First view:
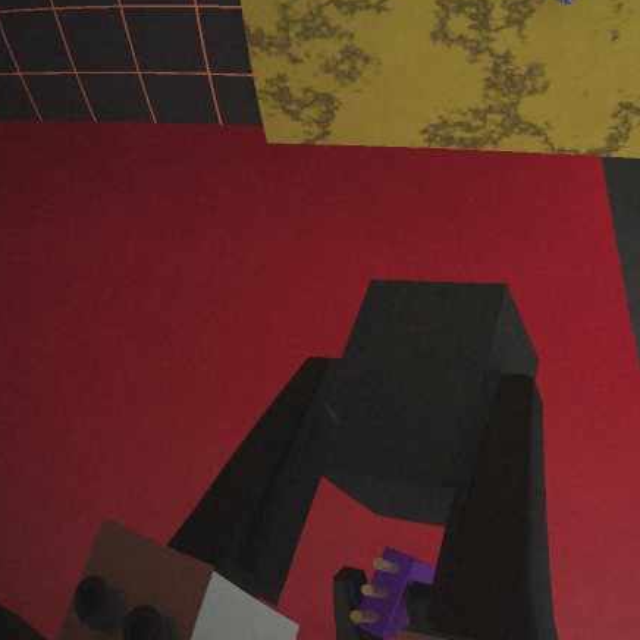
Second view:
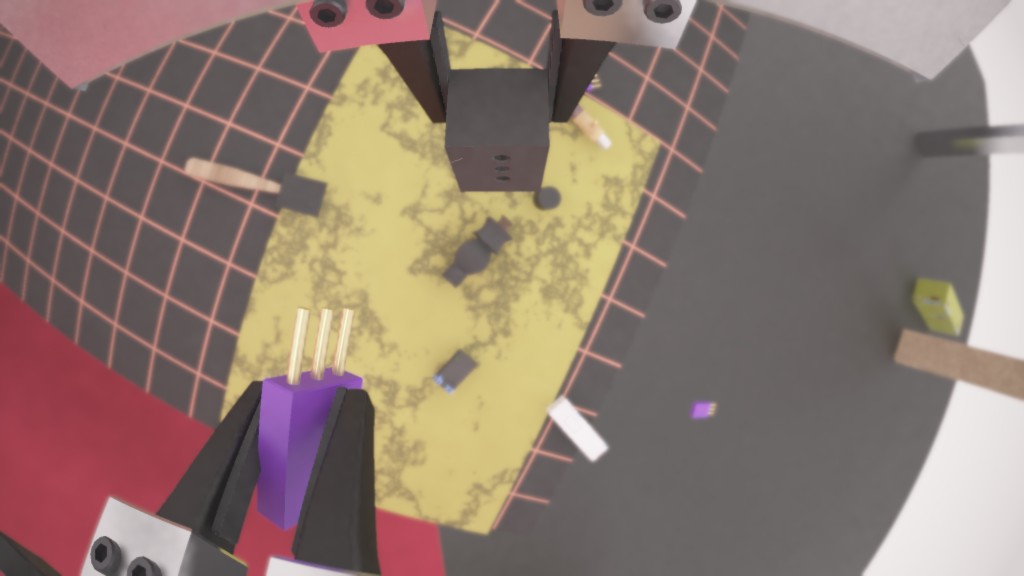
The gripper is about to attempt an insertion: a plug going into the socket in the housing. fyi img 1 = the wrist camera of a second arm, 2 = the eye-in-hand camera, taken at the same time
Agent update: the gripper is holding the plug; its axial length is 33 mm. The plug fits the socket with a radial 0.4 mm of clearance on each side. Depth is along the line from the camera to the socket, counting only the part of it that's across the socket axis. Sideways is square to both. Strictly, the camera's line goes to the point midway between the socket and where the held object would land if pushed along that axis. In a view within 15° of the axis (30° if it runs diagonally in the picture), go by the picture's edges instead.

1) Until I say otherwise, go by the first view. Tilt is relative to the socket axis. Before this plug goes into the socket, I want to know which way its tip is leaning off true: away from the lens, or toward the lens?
Toward the lens

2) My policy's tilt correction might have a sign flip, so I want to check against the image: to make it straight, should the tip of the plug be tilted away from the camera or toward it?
The tip should be tilted away from the camera.

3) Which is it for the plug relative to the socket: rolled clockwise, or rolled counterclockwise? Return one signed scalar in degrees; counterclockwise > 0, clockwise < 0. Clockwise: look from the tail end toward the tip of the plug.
+15

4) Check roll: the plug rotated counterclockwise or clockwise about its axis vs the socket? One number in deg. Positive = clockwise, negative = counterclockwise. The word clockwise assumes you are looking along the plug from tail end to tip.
-15

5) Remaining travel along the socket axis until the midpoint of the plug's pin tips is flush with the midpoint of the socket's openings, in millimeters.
27 mm

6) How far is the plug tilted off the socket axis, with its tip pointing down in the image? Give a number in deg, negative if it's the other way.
+1

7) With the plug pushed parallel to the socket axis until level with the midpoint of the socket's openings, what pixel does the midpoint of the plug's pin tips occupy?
[269, 543]

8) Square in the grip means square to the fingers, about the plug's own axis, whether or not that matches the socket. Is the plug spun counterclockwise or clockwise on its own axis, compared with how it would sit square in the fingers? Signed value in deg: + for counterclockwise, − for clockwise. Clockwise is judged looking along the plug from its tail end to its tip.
+16

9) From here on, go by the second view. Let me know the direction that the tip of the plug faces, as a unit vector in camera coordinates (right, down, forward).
[0.23, -0.97, -0.01]

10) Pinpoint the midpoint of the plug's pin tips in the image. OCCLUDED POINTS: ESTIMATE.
[328, 308]

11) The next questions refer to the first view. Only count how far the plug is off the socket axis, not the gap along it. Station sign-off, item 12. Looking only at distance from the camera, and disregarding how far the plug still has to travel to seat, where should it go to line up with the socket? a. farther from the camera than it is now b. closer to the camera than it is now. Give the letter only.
b

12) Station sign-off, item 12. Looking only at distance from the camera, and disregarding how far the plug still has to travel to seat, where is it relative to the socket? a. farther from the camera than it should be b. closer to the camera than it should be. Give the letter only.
a

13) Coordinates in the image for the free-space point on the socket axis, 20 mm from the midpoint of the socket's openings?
[507, 498]

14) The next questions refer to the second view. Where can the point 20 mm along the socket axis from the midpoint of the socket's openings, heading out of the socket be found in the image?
[501, 275]

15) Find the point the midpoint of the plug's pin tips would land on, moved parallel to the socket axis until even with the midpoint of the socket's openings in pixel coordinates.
[344, 134]

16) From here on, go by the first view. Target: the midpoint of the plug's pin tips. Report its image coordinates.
[366, 590]

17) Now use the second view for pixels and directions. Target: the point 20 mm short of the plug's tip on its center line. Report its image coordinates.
[309, 434]

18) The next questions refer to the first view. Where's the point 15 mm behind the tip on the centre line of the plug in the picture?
[390, 593]

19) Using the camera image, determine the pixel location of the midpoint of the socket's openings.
[461, 446]

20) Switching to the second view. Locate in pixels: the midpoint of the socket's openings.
[502, 169]

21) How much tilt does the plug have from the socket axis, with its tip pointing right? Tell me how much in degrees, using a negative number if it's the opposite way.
+11

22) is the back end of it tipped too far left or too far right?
left
